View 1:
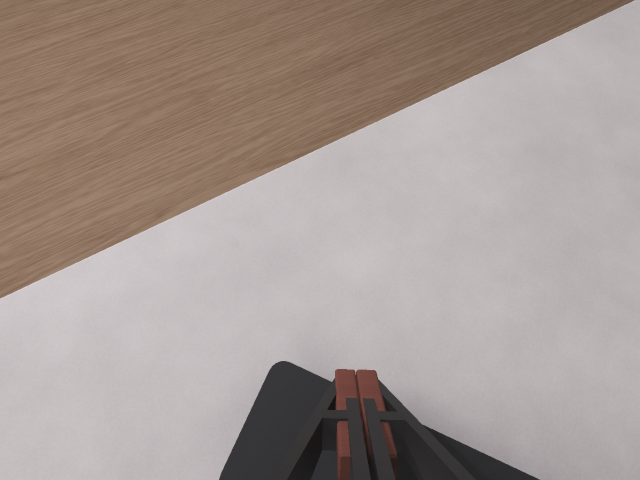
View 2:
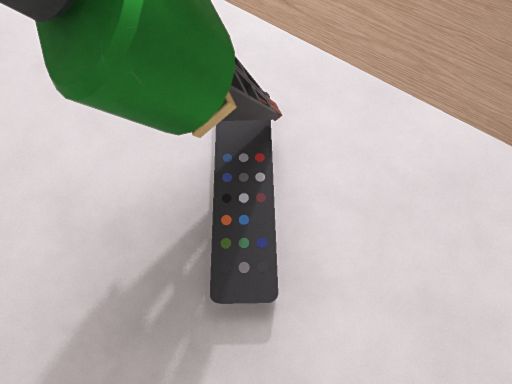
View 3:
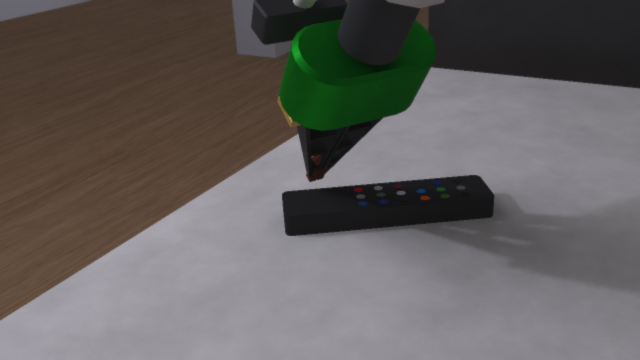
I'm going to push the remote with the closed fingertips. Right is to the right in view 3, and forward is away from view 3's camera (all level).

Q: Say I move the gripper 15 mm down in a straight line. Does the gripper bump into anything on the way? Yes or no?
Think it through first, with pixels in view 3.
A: Path of the gripper's tip: (314, 176) to (315, 193)
Height above the table: 26 mm to 11 mm
After 8 mm, a finger hits the remote at (315, 189).
Answer: Yes
